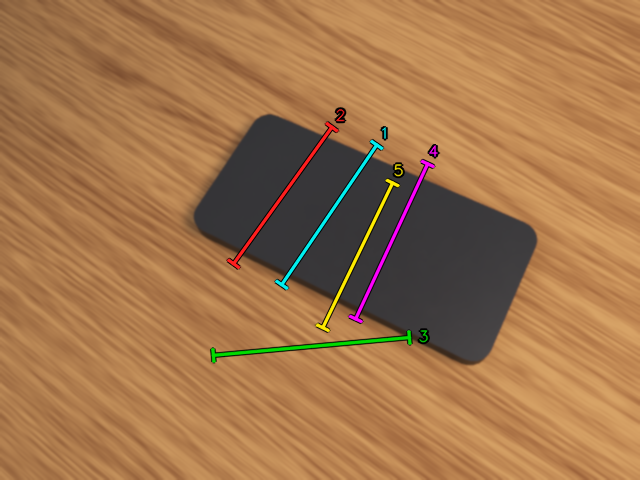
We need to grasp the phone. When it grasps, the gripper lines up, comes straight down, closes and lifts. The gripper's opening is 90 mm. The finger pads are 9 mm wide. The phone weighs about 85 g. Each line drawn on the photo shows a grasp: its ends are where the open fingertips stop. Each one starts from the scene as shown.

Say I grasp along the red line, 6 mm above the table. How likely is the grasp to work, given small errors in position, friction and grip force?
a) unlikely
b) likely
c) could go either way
b

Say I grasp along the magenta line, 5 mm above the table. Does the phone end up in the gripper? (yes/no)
yes

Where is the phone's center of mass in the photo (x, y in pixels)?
(361, 230)

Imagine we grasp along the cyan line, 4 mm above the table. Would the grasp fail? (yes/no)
no
